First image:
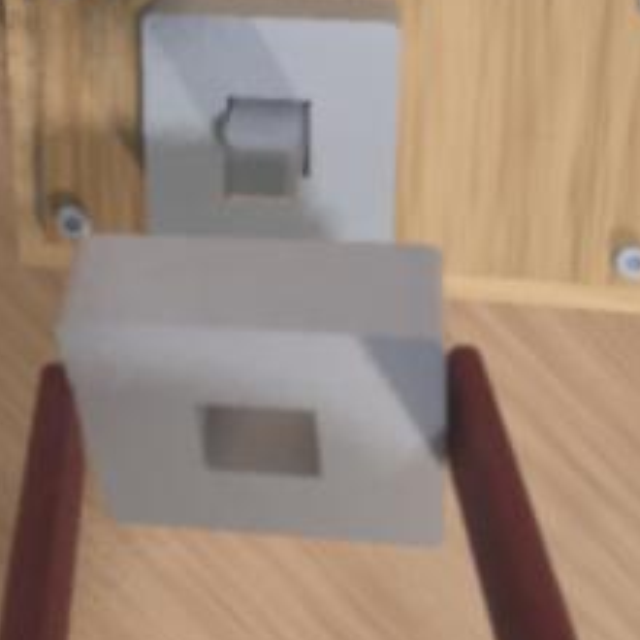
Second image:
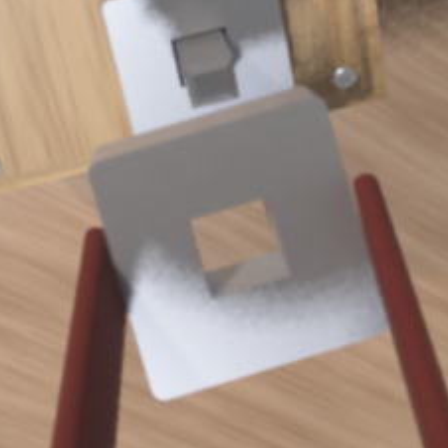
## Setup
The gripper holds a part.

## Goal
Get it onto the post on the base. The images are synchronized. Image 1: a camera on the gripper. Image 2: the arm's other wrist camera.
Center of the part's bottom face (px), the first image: (268, 348)
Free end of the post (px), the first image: (259, 173)
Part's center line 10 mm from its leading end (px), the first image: (260, 425)
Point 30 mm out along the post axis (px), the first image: (236, 274)
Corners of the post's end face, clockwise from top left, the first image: (233, 147), (286, 150), (285, 198), (233, 195)
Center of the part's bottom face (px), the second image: (230, 225)
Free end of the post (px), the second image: (213, 86)
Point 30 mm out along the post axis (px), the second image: (242, 167)
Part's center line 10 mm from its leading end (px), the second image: (237, 244)
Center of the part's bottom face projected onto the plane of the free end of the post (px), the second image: (188, 90)
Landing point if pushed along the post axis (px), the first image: (297, 177)

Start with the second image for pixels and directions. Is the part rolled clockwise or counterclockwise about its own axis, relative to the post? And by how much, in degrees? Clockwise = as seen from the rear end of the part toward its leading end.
3 degrees counterclockwise

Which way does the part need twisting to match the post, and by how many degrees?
Clockwise, 3°

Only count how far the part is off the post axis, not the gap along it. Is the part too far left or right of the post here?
left

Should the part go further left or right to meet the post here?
right

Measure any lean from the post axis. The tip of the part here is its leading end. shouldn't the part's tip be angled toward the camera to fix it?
yes

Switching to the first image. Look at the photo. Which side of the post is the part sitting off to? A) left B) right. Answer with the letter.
B
